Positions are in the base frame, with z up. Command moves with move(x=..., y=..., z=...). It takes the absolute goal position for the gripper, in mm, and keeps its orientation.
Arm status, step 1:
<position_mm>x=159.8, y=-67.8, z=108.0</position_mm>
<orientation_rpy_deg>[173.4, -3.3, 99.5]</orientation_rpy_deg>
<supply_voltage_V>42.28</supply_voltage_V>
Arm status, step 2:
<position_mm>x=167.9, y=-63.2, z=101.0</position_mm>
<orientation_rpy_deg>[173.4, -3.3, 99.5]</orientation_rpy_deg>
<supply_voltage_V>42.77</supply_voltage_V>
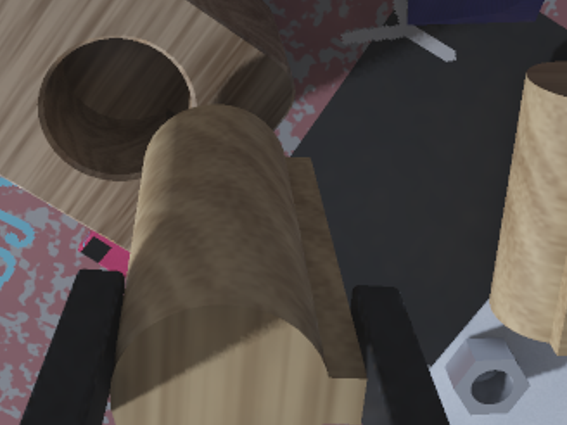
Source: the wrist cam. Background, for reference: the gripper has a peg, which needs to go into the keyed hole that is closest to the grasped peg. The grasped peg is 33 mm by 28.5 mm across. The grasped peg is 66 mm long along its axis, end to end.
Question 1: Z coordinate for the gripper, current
101.0
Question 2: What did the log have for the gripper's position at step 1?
x=159.8, y=-67.8, z=108.0
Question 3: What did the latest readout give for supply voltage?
42.77 V
